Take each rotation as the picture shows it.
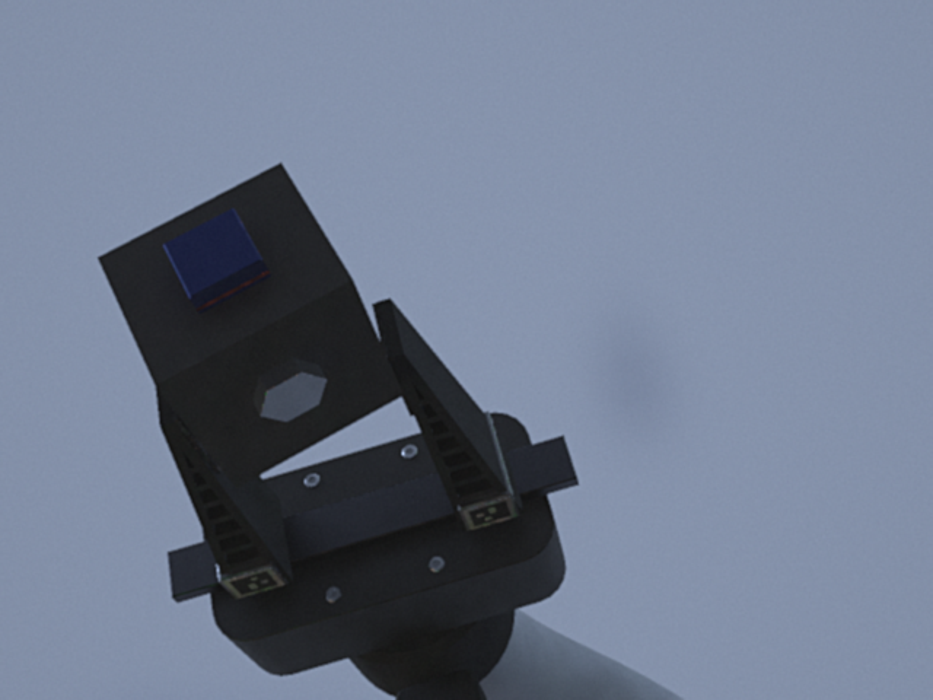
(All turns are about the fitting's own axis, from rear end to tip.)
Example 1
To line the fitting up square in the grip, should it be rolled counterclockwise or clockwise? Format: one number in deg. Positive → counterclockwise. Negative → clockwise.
-15

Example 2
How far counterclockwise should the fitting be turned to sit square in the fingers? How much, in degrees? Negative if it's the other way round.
-15

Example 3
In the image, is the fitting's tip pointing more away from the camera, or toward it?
toward
